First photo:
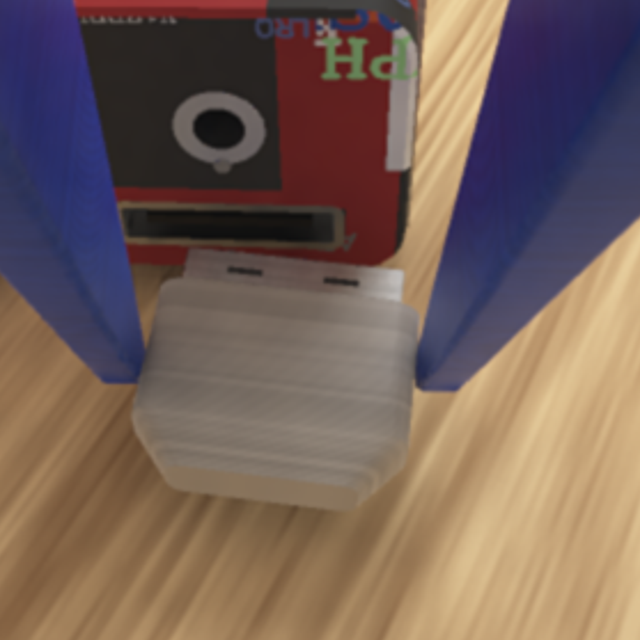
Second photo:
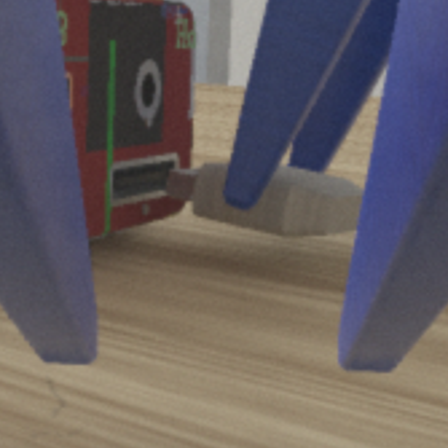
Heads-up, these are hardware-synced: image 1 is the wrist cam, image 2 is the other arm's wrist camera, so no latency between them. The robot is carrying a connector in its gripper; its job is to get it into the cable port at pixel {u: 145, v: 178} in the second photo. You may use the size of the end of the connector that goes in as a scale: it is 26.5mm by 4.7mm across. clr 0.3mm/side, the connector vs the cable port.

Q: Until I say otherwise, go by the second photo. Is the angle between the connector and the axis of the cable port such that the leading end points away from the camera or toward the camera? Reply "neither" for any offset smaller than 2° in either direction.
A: away
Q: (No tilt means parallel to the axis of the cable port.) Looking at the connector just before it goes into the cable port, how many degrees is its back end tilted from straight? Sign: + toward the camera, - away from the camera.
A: +3°
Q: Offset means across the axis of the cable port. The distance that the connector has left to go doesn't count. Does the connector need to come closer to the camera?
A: Yes.
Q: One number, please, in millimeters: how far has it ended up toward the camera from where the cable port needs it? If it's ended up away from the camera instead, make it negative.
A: -9.0 mm
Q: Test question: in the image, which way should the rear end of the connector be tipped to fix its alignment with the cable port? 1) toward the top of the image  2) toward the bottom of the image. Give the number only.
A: 1
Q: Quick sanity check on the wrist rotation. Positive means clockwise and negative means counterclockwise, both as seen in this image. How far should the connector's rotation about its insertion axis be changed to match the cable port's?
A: -3°
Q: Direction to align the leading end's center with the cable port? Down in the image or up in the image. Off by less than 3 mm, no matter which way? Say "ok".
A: ok
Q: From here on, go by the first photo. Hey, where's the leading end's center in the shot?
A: [295, 268]
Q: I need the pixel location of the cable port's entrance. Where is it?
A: [228, 225]
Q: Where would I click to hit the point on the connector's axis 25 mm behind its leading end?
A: [267, 449]
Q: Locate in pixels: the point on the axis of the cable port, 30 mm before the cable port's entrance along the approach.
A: [201, 417]
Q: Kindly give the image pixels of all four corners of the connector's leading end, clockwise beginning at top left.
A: [188, 245], [405, 269], [402, 291], [190, 268]
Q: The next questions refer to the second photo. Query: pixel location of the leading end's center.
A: [199, 180]
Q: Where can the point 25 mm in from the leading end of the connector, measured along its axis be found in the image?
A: [324, 208]
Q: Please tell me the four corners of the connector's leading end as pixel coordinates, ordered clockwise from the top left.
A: [168, 168], [231, 166], [227, 191], [164, 195]
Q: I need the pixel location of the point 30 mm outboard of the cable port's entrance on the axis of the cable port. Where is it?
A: [304, 191]
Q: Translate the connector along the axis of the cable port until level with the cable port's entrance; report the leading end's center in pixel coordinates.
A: [165, 177]
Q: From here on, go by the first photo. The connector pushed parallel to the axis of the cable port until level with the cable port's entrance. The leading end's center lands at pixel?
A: [299, 229]
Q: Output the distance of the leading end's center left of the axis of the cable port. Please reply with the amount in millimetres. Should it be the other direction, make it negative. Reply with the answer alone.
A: -9.0
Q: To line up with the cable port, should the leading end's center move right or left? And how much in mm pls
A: left, 9.0 mm
